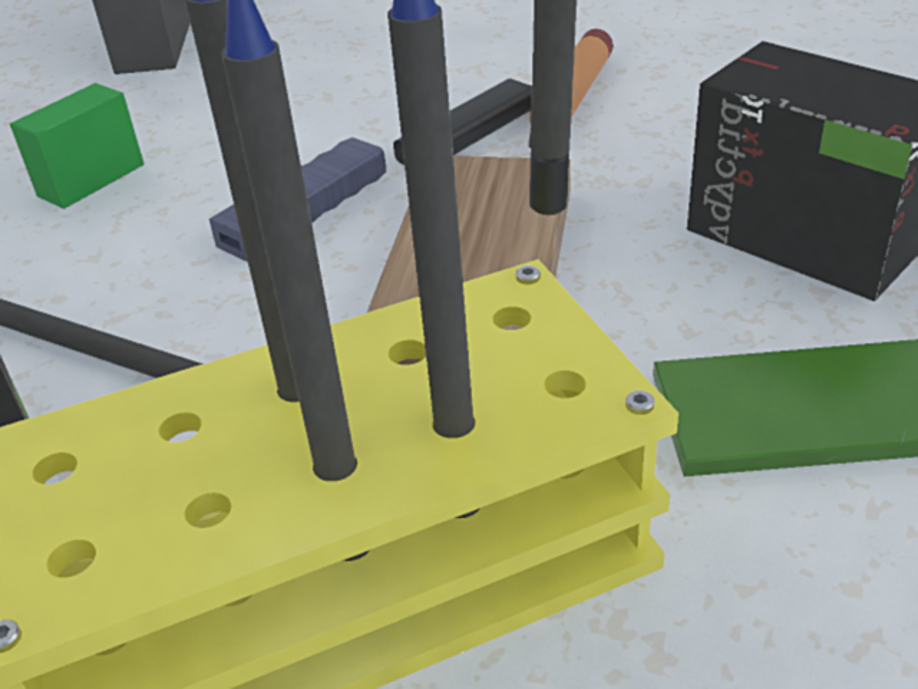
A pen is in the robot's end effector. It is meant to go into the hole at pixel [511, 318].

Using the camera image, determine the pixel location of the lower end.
(548, 208)
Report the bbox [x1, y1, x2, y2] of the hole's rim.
[492, 306, 531, 330]
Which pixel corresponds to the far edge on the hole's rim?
(511, 306)
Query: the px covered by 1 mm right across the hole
4.5
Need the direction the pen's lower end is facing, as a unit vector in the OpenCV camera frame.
[0.02, 0.78, 0.62]
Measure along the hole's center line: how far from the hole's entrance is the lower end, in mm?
23.5 mm
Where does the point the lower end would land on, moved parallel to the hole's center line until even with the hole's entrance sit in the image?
(549, 295)
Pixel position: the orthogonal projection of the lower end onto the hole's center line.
(508, 230)
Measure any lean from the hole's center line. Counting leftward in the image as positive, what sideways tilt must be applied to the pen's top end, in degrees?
2°
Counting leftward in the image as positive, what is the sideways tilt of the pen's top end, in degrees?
-2°
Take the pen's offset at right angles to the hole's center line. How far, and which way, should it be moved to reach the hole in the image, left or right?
8.6 mm left
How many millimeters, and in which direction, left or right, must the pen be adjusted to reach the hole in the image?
8.6 mm, left
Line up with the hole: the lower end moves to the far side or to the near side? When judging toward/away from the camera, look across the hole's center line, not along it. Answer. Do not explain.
Near side
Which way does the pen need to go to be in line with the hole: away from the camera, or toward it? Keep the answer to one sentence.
It needs to go toward the camera.
